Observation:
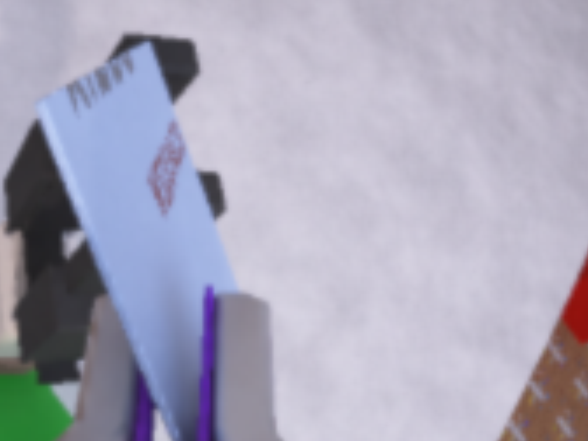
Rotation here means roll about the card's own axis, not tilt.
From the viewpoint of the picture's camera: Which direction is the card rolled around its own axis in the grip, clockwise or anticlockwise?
anticlockwise

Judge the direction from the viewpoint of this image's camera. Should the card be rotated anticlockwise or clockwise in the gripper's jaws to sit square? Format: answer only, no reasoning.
clockwise
